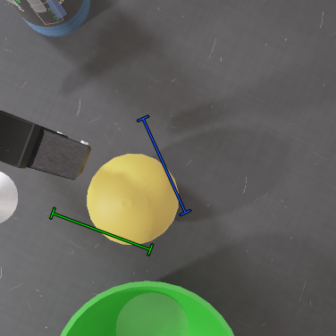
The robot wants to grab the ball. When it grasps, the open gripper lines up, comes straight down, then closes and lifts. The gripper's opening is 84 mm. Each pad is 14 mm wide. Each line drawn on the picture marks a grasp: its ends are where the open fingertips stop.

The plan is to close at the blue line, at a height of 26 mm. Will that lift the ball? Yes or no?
No
